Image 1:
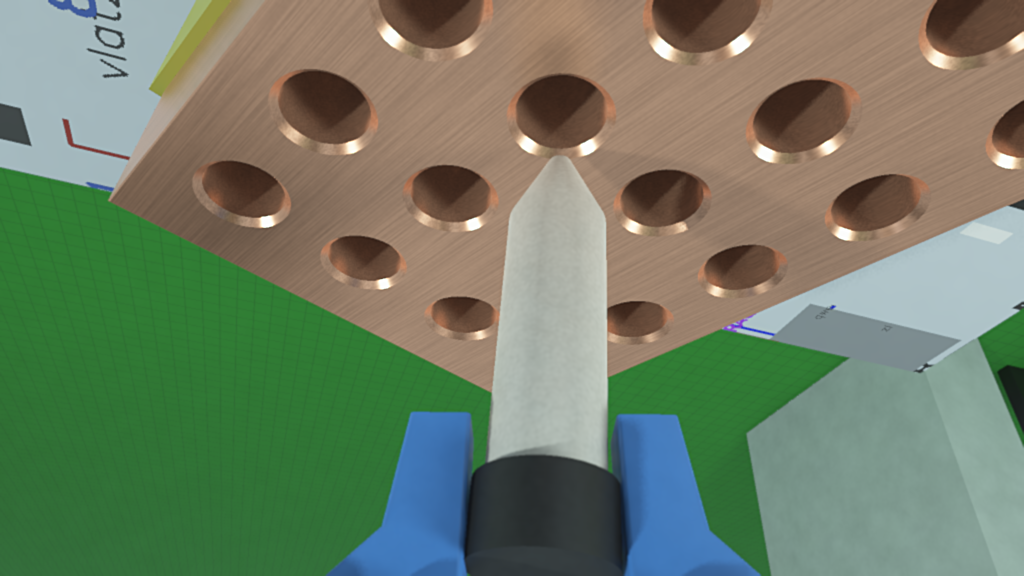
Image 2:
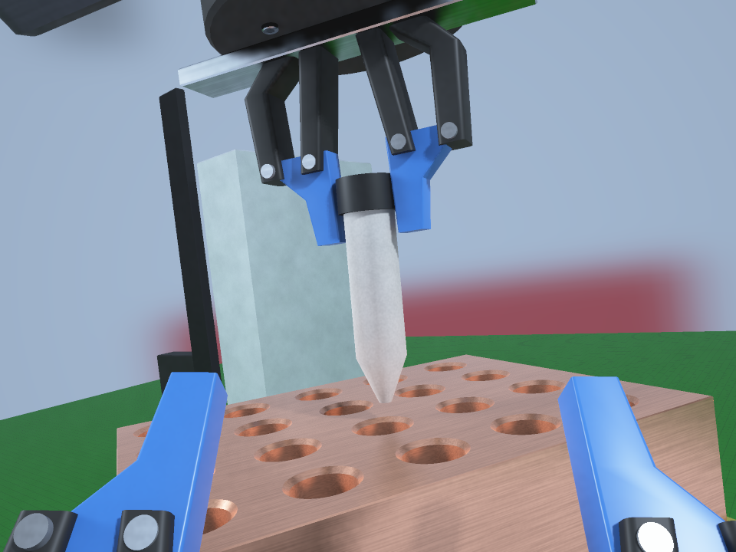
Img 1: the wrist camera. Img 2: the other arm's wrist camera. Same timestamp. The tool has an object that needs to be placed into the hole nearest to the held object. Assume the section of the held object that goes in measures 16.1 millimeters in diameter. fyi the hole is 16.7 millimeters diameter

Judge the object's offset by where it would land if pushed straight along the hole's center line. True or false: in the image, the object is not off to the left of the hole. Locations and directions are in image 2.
True
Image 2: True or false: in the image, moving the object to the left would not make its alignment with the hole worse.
True
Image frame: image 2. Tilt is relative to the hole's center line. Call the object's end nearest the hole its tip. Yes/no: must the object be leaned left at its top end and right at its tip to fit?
yes
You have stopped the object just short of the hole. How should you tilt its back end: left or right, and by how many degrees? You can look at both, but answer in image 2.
Left, 2°
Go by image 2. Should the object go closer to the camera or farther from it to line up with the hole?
Closer
